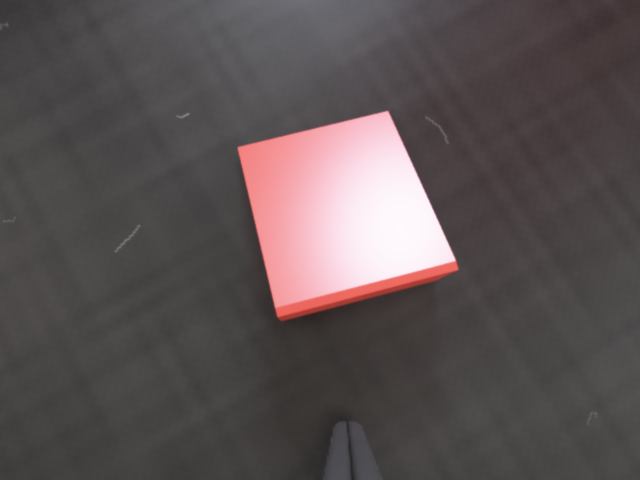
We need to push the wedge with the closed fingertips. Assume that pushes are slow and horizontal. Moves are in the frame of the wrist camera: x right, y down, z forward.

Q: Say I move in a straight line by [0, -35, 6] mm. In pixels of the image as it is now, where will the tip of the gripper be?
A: [346, 278]

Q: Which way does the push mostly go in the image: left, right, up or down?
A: up

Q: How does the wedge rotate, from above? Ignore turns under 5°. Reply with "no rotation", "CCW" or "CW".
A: no rotation

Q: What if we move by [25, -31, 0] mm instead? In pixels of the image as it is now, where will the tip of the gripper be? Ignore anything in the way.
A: [456, 294]
